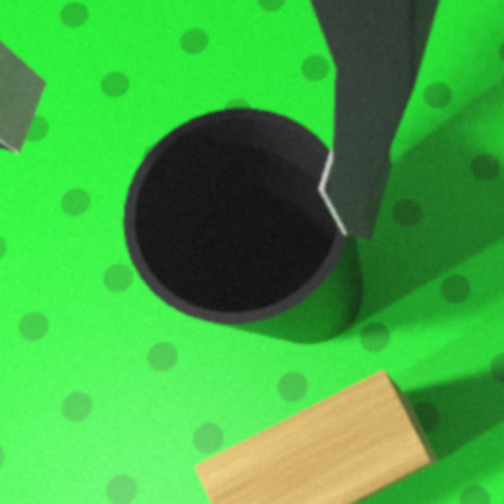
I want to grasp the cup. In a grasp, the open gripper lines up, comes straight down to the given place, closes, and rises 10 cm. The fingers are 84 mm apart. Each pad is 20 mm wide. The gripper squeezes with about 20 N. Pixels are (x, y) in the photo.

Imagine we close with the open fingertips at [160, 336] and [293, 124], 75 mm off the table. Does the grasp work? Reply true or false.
true
